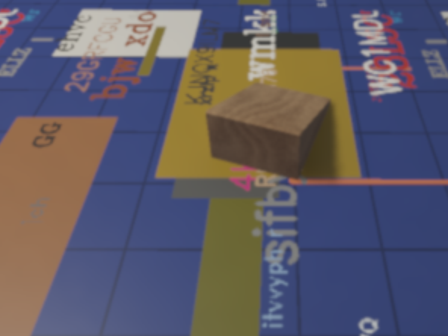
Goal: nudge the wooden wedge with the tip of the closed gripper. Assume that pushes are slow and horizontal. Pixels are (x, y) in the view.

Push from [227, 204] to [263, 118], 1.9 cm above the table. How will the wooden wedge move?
It slides along with almost no turn.
